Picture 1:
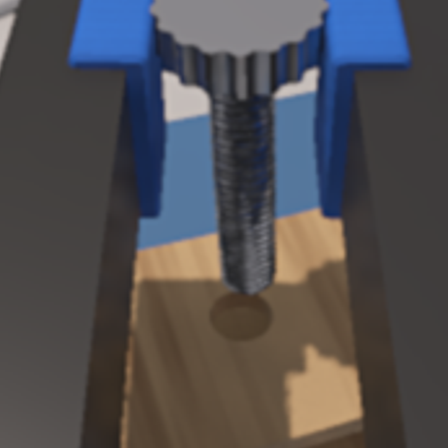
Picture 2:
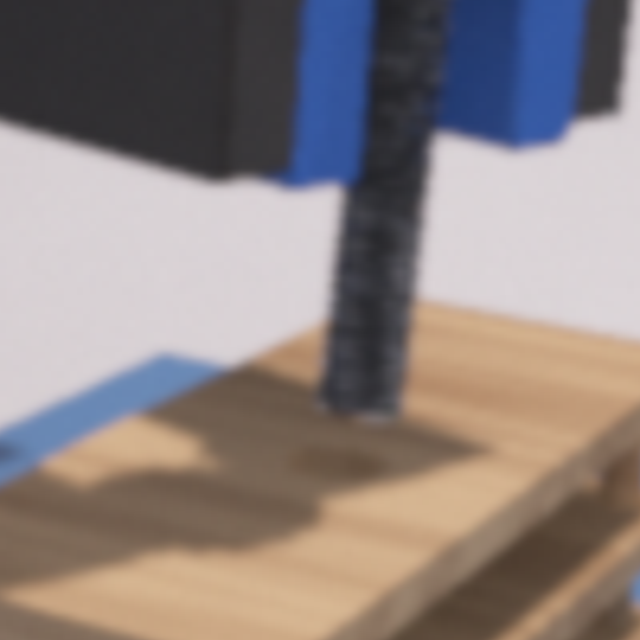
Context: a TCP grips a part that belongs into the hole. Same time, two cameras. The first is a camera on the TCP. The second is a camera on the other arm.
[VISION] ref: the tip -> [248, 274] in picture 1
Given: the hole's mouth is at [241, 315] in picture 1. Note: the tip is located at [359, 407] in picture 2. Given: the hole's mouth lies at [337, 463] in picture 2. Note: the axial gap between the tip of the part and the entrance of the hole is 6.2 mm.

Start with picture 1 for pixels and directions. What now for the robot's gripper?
Shift the part 1.0 mm left and 2.9 mm closer to the camera. Then push it straight in.
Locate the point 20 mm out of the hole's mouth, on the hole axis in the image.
[240, 226]
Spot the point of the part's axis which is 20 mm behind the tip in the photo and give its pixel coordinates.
[244, 174]
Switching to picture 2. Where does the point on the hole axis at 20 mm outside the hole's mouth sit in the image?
[354, 240]
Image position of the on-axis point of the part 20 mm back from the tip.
[386, 177]
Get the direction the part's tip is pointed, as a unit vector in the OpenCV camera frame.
[-0.07, 0.94, 0.33]
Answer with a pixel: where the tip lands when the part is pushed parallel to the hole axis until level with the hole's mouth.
[353, 475]
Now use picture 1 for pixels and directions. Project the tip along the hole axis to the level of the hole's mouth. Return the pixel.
[248, 299]
